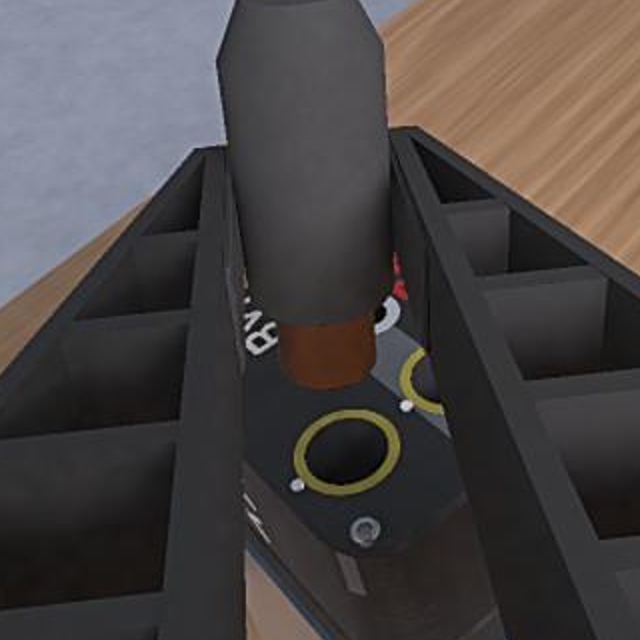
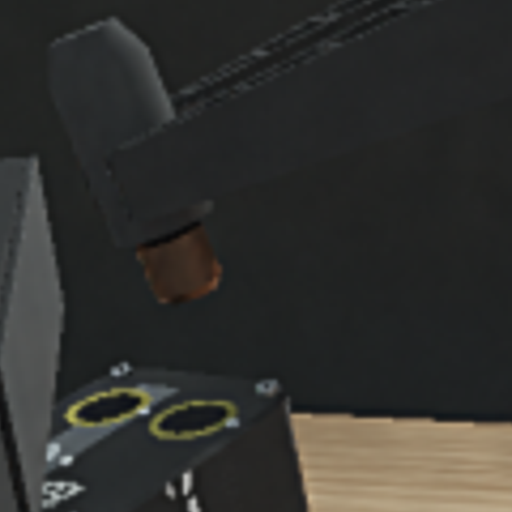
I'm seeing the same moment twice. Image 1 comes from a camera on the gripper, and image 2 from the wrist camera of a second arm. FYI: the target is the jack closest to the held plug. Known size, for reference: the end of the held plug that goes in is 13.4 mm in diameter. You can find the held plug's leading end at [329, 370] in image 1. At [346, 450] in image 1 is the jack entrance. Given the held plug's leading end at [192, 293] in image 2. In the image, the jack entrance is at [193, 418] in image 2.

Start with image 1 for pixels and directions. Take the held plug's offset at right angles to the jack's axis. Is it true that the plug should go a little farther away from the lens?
Yes
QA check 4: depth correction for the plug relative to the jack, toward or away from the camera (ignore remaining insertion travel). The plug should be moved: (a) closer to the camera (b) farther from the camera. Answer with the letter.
b
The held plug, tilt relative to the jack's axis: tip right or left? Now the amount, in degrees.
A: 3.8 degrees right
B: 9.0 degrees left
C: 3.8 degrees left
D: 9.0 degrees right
B
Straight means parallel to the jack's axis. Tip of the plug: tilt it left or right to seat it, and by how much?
Right by 9.0°
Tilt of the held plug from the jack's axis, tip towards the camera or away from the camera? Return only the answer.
Towards
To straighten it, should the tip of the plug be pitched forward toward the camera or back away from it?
The tip should be pitched back away from the camera.
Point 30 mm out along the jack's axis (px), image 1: [305, 314]
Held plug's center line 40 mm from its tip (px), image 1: [303, 95]
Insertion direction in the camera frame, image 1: [0.20, 0.73, 0.65]
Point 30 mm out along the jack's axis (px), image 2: [161, 272]
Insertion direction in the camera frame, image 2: [0.17, 0.91, 0.38]
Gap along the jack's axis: 23.8 mm
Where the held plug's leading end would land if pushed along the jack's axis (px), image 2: [217, 407]
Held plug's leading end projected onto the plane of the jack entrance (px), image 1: [360, 476]
